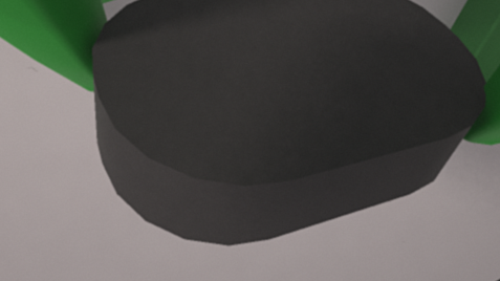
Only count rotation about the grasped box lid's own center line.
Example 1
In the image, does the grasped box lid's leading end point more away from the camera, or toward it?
away
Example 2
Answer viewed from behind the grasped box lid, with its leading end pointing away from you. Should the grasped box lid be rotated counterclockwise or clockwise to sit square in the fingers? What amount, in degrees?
clockwise, 30 degrees
